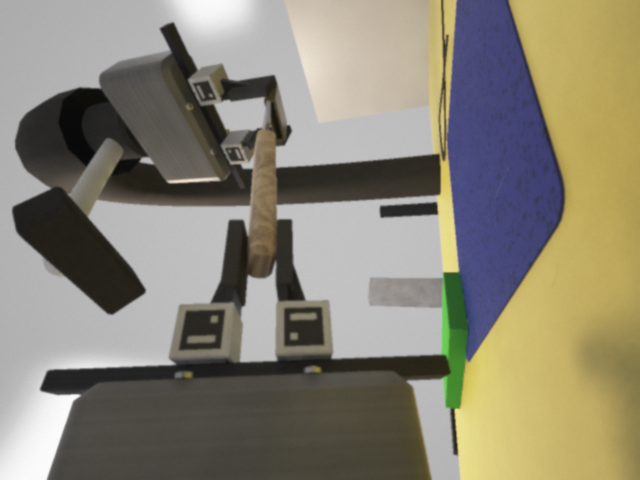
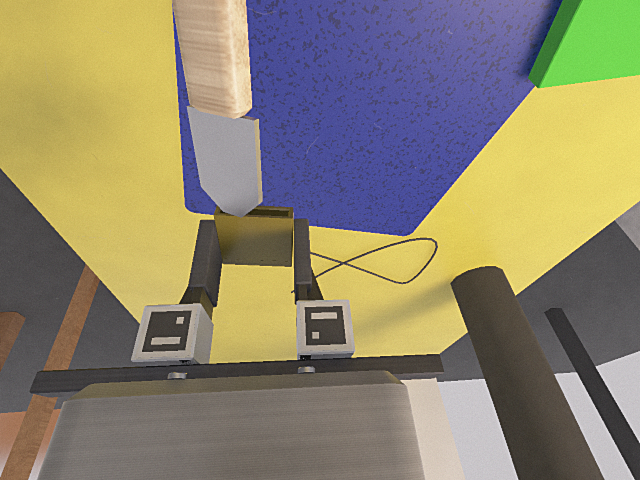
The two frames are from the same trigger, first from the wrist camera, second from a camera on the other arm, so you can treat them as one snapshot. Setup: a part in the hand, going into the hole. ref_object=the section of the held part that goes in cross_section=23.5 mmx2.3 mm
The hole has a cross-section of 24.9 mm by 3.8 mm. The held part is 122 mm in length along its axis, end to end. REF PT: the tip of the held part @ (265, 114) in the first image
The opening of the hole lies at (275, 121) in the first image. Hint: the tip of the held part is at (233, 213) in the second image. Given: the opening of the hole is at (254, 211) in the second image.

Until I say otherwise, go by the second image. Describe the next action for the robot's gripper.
Swing the part's tail end 4° toward the camera, pivoting on its tip. Roll it 25° counterclockwise, as seen from its tail end. Move the part 7.5 mm right and 2.7 mm away from the camera. Then push it straight in.
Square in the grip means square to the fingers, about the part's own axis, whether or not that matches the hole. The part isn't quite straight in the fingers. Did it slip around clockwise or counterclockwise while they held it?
It slipped around clockwise, 14 degrees.
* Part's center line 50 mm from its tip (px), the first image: (264, 158)
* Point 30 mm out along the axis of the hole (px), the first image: (272, 147)
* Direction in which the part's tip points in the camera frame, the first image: [-0.09, -0.73, 0.68]
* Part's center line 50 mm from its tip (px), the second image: (214, 49)
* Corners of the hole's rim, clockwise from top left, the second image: (221, 206), (288, 209), (288, 215), (219, 212)
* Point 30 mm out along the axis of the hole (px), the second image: (247, 131)
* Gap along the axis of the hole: 1.5 mm
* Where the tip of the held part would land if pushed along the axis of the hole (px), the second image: (233, 217)
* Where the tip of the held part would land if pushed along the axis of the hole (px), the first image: (265, 112)
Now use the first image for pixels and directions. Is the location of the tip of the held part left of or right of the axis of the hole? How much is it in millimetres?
Left, 6.7 mm
